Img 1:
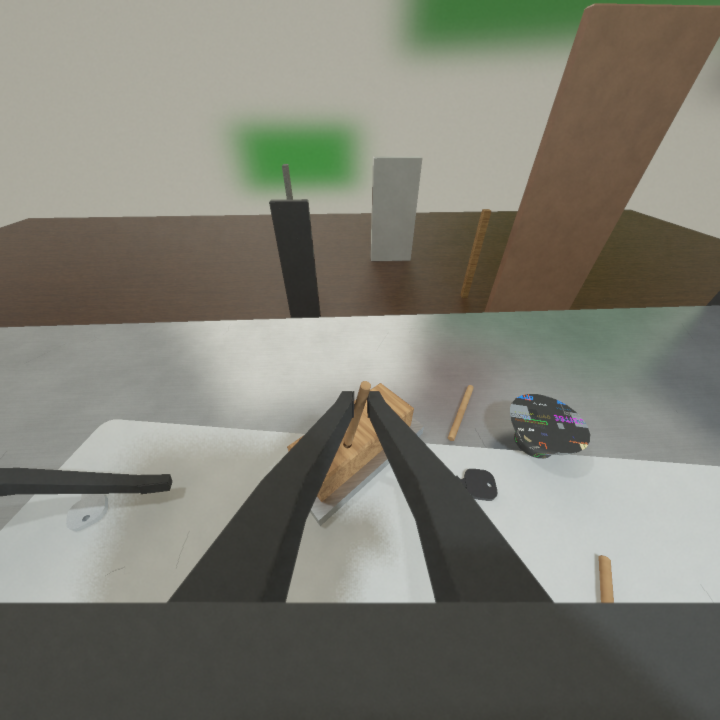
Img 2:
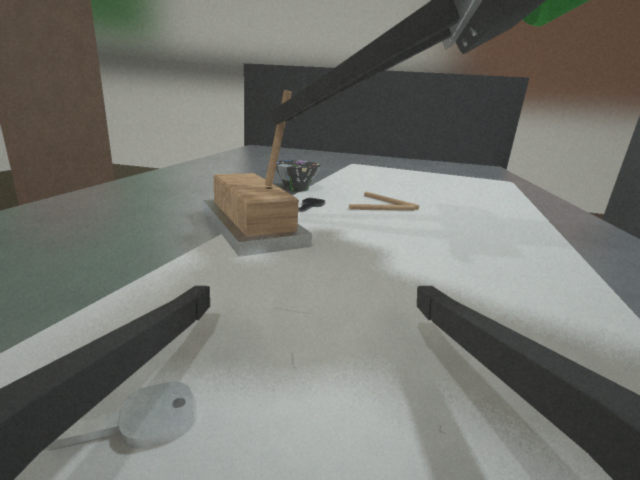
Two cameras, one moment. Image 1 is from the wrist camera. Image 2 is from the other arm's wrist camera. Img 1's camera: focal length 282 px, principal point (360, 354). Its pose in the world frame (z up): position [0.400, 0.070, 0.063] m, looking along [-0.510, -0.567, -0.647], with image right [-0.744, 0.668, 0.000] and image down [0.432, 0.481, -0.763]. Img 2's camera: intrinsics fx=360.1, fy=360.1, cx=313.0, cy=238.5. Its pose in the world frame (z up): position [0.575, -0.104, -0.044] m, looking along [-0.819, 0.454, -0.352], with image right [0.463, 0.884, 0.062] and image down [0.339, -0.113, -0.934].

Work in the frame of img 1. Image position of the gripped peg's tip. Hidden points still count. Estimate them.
(348, 441)
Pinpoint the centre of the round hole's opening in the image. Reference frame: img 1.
(347, 444)
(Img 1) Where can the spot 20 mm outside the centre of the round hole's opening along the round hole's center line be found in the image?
(346, 426)
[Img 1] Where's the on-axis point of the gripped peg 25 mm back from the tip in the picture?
(353, 423)
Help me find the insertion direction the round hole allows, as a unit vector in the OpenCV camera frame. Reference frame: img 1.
[0.00, 0.76, 0.65]
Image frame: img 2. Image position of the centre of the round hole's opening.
(269, 188)
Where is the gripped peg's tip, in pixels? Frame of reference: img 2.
(268, 185)
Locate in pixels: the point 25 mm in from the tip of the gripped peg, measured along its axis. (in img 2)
(275, 150)
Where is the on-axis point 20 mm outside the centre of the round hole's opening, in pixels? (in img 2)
(269, 159)
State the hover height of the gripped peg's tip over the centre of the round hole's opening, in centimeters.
0.17
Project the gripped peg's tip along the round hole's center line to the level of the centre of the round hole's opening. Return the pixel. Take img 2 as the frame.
(268, 187)
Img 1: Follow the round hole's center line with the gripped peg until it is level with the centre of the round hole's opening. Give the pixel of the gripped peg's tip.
(348, 443)
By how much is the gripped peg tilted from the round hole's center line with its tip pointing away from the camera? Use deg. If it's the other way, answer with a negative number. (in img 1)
9
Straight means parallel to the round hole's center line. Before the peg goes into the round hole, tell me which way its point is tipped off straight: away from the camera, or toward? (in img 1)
Away
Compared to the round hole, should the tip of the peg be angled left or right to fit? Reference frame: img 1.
Right.
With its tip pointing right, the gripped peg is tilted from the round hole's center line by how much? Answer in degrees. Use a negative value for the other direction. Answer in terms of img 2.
-11
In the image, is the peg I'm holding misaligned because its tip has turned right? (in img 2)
No
